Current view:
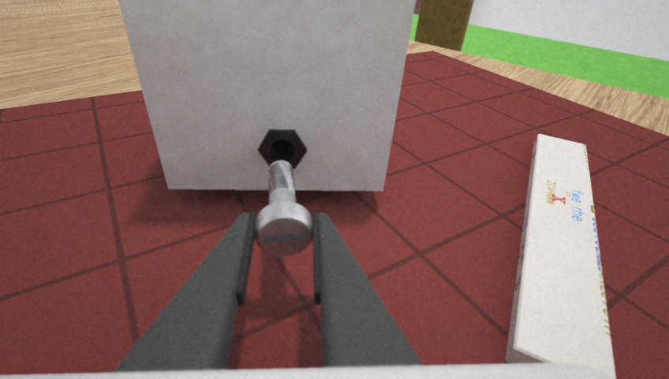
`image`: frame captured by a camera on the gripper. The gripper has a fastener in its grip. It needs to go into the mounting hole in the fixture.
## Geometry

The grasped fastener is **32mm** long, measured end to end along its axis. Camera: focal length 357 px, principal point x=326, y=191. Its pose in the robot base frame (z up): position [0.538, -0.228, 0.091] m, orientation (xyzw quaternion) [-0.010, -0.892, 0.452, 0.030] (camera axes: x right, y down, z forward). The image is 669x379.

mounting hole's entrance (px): x=282, y=150
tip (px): x=280, y=170
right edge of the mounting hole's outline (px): x=295, y=152
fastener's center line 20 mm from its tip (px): x=282, y=208
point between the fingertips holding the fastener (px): x=284, y=218
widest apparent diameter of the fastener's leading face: 23 px
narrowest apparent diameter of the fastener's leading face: 20 px
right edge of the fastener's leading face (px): x=292, y=170
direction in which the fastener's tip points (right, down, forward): [-0.13, -0.59, 0.80]
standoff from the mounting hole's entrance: 12.2 mm
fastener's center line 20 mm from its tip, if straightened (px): x=276, y=208
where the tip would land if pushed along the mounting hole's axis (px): x=282, y=151

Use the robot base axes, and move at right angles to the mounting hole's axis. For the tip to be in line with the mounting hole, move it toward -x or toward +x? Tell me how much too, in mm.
0.0 mm

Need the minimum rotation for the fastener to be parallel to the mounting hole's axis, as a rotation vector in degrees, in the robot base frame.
[0, 0, -5]

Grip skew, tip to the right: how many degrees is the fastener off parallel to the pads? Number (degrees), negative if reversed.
-5

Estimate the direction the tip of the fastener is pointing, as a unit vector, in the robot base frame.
[0.09, -1.00, 0.00]

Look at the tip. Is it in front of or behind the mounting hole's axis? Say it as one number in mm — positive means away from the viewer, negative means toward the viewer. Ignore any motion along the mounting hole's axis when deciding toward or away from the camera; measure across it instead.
+0.4
